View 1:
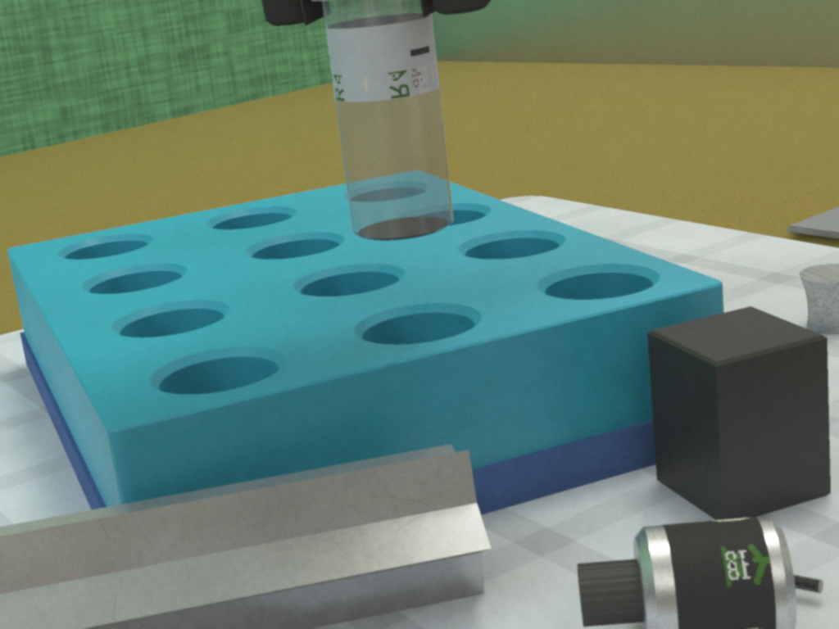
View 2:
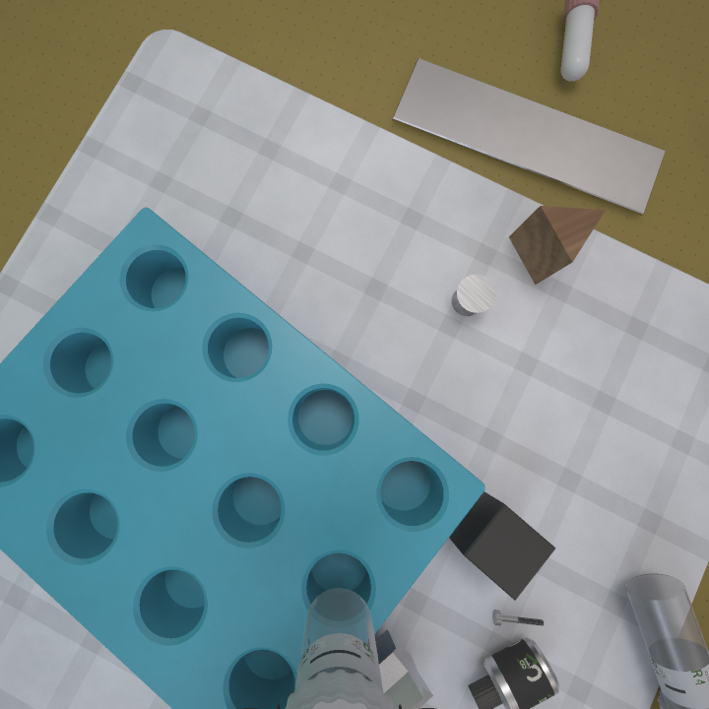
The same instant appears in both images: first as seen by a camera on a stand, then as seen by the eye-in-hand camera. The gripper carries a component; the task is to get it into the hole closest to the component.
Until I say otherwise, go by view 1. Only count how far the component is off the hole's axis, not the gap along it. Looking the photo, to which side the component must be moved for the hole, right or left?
Right
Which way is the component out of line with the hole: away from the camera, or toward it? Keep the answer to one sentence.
It is out of line toward the camera.
